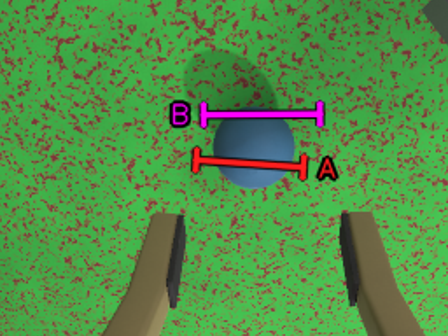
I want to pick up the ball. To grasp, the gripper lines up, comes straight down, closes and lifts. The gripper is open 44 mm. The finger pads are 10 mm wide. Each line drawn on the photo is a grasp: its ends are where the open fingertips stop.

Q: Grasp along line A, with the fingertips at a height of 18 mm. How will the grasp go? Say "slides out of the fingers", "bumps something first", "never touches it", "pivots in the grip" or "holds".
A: holds
